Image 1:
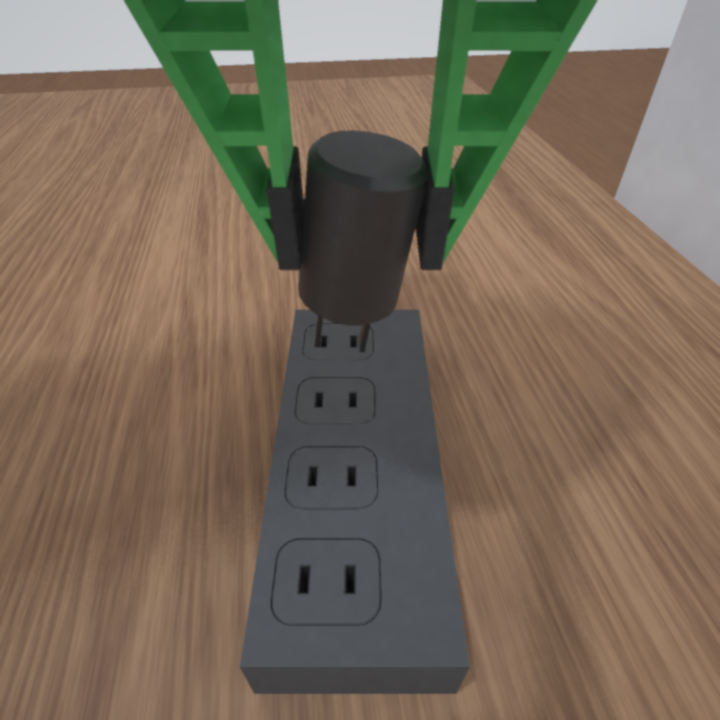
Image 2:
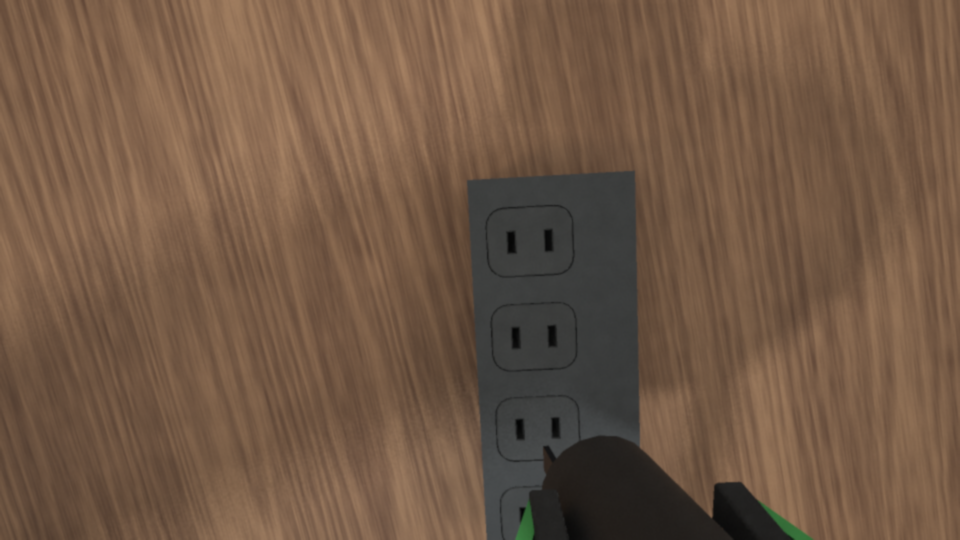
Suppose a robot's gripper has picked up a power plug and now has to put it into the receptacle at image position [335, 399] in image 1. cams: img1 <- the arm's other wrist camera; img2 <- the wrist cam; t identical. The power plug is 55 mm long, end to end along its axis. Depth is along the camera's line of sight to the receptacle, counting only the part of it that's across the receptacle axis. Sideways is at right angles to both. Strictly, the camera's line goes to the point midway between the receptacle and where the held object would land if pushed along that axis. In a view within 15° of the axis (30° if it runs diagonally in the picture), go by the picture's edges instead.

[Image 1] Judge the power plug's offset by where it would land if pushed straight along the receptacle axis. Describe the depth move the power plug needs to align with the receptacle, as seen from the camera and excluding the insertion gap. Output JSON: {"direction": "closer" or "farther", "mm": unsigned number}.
{"direction": "farther", "mm": 19}
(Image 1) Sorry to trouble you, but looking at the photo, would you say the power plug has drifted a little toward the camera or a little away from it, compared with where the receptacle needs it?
toward
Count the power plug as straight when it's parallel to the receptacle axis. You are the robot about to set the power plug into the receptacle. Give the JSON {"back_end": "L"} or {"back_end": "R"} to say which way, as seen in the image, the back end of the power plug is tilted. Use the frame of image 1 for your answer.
{"back_end": "R"}
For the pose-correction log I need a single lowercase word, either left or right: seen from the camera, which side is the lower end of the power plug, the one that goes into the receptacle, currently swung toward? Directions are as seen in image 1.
left
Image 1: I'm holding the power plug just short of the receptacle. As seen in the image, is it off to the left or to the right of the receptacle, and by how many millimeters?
To the right, 2 mm
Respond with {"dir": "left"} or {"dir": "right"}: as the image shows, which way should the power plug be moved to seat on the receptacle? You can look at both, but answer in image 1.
{"dir": "left"}
